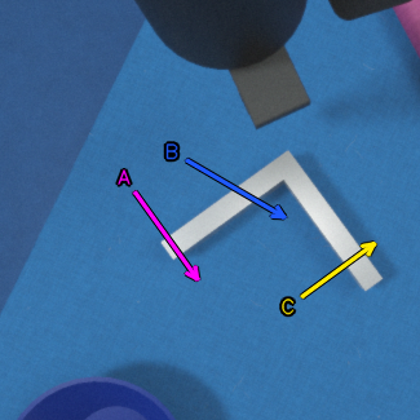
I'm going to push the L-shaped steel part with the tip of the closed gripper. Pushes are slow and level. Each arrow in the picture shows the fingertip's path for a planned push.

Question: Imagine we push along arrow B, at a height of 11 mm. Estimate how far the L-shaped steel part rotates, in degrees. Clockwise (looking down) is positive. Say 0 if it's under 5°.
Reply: 0
